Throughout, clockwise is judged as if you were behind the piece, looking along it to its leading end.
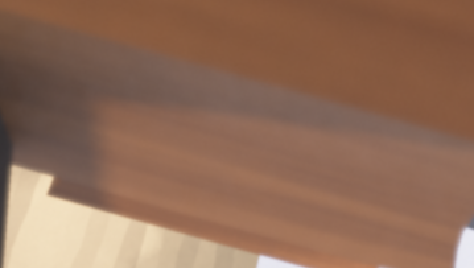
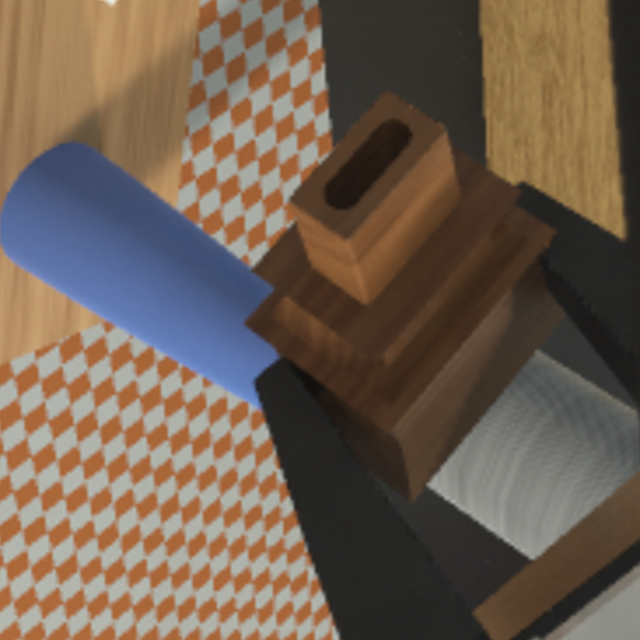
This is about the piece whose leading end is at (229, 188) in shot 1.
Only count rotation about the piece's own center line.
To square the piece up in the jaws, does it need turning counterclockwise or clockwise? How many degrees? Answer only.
counterclockwise, 16°

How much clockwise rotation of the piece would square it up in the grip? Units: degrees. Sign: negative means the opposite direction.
-16
